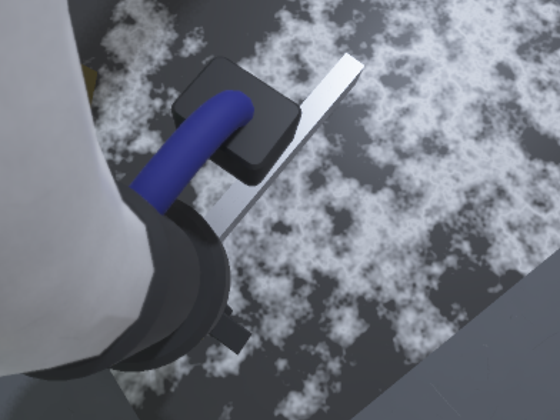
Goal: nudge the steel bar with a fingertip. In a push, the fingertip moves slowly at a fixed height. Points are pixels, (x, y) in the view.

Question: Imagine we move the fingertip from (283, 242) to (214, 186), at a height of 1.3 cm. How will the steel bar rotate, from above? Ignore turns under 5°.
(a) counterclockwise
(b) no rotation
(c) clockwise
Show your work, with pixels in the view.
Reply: In the view, it goes mostly left.
The center of mass is at (278, 154).
The push's line passes below the center of mass.
Pushing left, below the center of mass, turns it clockwise.
Answer: c
